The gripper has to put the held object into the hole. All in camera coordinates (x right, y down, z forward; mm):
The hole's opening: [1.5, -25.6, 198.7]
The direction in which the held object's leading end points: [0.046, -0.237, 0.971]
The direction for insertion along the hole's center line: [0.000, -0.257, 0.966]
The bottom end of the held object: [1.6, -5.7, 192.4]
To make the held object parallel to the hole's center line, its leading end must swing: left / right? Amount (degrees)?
left, 3 degrees
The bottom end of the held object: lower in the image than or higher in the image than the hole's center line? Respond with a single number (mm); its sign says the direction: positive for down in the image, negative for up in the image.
17.6
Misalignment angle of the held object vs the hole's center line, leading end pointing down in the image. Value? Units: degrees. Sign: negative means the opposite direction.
1
